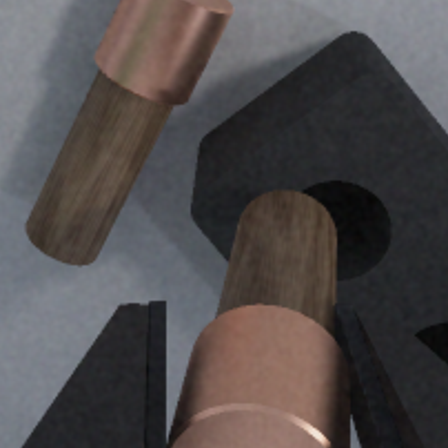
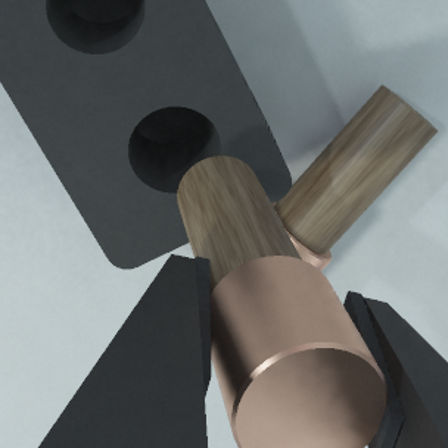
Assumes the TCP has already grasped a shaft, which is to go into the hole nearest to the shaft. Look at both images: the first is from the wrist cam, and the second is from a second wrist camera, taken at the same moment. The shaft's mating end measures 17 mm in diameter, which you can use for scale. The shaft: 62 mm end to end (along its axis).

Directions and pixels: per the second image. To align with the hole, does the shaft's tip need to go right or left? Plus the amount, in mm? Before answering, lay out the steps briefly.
Leading end at [218, 194], hole at [174, 150]
Gap along the axis ≈ 9.8 mm
Pushed straight in, it lands at [213, 173]
Its miss has a component of 34.2 px right
Scale that way ≈ 4.68 px/mm
Offset = 34.2 / 4.68 = 7.3 mm
So: Left, 7.3 mm
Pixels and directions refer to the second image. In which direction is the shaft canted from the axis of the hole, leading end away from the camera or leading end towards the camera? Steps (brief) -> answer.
If it were straight, the shaft would be seen about 27° from end-on
It's seen about 29° from end-on
Its rear end leans 29 - 27 = 2° away from the camera, so its leading end points towards the camera
So: Towards
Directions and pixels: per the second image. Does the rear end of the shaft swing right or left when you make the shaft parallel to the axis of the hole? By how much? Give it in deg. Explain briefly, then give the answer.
Leading end at [218, 194]
50 mm back along its center line: [286, 354]
If it were straight, that would be at [254, 350]
The difference has a component of 31.4 px right
At about 7.02 px/mm, that's 31.4 / 7.02 = 4.5 mm
Its rear end leans asin(4.5 / 50) = 5° that way, so its leading end points left
So: Left, 5°
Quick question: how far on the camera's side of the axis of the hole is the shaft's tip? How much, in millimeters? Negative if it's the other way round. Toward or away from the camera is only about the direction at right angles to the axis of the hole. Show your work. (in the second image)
The second image: leading end at [218, 194], hole at [174, 150]
The first image: leading end at [286, 235], hole at [335, 231]
Let g be the gap along the axis, d the offset away from the second image's camera, and s the offset to the right in the second image
s ≈ 7.3 mm
In the second image it looks 9.8 mm out along the axis: 0.39 g + 0.92 d - 0.05 s = 9.8
In the first image it looks -0.6 mm out along the axis: 0.45 g - 0.88 d + 0.15 s = -0.6
Solving: g = 9.8 mm, d = 6.9 mm
So: -6.9
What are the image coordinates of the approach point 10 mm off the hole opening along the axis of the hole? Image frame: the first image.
[341, 257]
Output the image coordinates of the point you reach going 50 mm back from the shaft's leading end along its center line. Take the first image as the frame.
[262, 421]
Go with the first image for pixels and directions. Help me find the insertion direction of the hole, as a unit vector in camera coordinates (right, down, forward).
[0.12, -0.26, 0.96]
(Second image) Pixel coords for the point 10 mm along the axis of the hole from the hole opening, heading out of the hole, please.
[177, 170]
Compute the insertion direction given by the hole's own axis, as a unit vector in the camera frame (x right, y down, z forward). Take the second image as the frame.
[-0.05, -0.28, 0.96]
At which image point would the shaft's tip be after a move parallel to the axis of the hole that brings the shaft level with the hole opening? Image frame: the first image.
[284, 211]
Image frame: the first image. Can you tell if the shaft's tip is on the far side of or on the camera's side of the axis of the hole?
Camera's side
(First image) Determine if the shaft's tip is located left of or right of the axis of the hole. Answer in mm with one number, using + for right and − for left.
-8.7
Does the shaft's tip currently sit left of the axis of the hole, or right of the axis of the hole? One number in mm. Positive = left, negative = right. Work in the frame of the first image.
8.7
